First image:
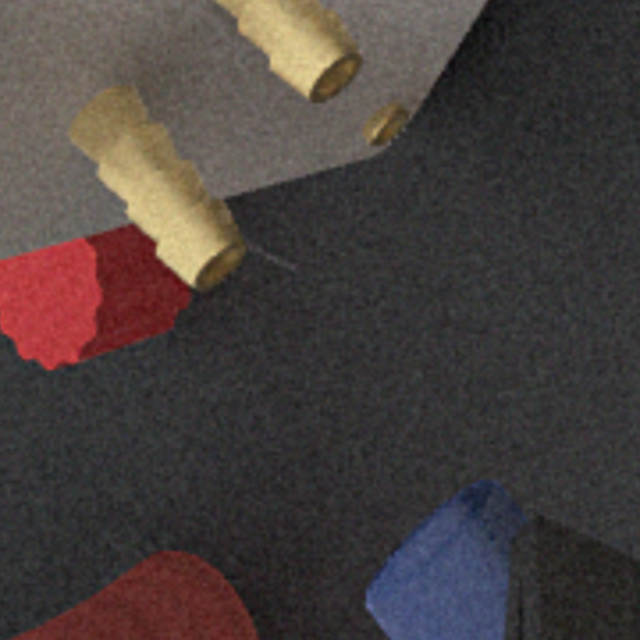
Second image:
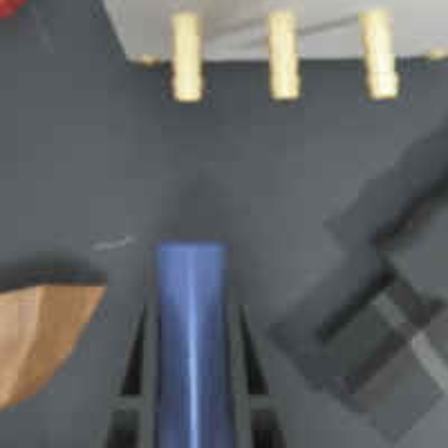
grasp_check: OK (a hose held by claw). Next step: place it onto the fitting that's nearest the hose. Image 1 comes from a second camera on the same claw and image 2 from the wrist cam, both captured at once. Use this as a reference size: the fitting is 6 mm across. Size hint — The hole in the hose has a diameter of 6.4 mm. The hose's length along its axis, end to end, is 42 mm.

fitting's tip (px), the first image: (220, 266)
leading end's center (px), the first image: (431, 540)
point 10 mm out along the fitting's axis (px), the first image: (301, 372)
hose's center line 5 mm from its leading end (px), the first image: (479, 603)
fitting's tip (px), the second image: (188, 99)
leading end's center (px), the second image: (191, 242)
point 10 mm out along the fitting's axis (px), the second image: (189, 155)
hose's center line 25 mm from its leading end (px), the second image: (194, 411)
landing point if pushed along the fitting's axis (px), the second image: (188, 99)
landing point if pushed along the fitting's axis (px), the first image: (220, 266)
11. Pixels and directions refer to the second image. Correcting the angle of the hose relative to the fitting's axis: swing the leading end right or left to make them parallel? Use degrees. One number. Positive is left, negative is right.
0
